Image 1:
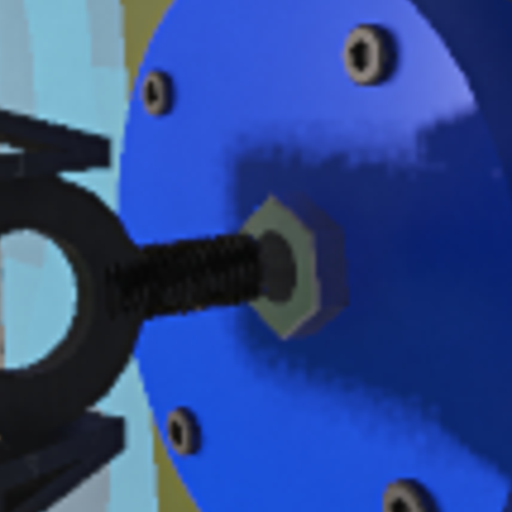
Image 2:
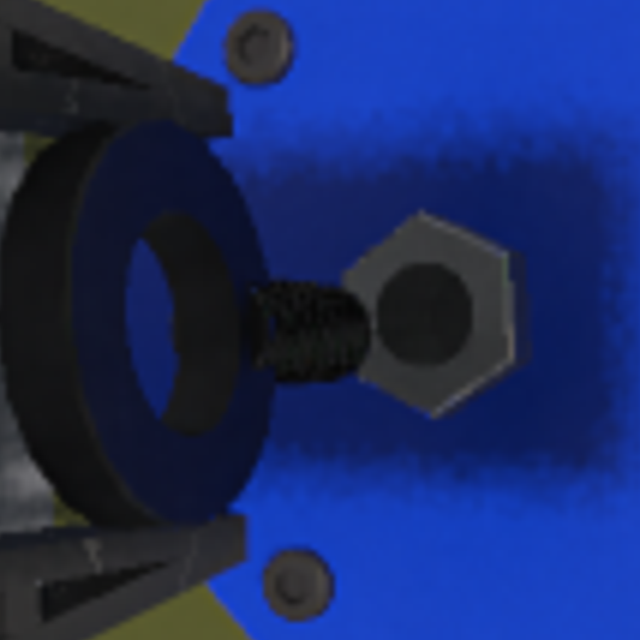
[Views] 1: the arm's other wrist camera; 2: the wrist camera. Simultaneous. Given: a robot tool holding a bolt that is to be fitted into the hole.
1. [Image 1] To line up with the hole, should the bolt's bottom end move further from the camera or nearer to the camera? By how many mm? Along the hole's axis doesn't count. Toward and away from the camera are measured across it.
Further, 5.4 mm

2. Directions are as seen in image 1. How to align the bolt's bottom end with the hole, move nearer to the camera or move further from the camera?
Further

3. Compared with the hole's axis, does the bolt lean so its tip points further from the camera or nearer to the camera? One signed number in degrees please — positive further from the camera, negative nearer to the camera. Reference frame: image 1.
-2

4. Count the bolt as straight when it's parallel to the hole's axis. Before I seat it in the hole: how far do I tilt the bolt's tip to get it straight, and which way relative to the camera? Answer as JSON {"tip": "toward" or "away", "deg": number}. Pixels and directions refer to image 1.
{"tip": "away", "deg": 2}

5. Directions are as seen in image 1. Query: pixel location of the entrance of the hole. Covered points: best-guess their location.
[274, 267]

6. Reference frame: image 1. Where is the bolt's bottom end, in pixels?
[249, 266]

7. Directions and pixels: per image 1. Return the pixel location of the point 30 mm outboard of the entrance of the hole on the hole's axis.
[38, 300]

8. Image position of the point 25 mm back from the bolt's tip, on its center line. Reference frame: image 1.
[36, 297]

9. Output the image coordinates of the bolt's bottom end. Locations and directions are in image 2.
[328, 333]

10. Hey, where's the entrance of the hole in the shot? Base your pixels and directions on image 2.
[423, 314]

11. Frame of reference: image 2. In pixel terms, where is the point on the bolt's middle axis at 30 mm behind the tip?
[124, 326]

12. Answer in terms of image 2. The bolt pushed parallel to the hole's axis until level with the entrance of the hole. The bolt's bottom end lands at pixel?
[365, 333]

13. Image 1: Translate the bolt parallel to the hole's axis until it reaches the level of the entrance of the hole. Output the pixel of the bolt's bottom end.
[301, 259]

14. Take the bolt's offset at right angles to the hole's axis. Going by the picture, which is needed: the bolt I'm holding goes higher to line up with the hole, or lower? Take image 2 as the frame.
higher

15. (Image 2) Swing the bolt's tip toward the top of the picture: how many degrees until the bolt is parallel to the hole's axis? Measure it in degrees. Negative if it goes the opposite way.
1

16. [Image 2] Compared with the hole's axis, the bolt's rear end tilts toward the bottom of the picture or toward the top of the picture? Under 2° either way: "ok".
ok
